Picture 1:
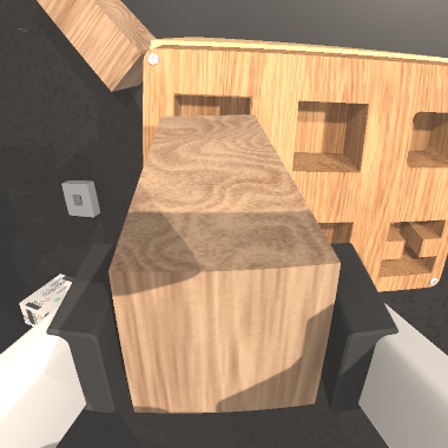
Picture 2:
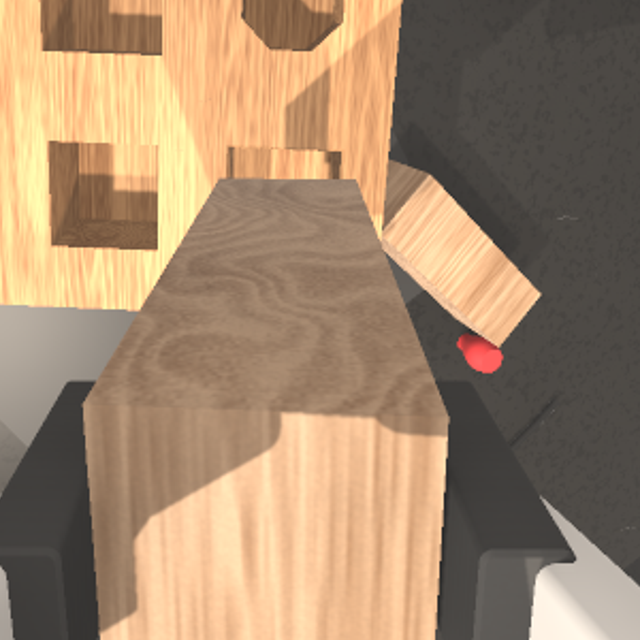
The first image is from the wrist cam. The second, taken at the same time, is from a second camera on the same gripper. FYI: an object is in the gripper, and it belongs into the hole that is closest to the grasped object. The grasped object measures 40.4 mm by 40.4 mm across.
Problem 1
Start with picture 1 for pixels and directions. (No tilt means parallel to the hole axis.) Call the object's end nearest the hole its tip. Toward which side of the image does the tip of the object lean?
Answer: Left
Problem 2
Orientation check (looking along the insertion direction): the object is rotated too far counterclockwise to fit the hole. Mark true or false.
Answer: True
